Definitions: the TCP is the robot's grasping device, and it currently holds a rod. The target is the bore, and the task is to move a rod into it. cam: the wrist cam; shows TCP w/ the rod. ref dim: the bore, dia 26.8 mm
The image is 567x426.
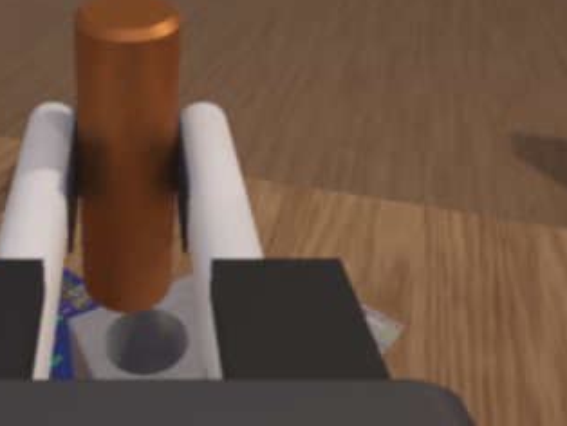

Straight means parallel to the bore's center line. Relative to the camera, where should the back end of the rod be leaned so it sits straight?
Away from the camera
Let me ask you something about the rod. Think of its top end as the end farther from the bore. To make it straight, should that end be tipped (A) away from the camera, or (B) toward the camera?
A
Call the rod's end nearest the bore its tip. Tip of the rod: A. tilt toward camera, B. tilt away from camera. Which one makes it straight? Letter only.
A
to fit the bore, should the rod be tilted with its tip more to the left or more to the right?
right
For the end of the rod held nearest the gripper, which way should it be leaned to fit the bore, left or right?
left
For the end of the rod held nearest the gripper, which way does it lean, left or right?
right
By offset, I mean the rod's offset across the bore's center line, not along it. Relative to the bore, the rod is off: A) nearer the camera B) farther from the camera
A
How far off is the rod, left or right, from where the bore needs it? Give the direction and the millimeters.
3.9 mm left
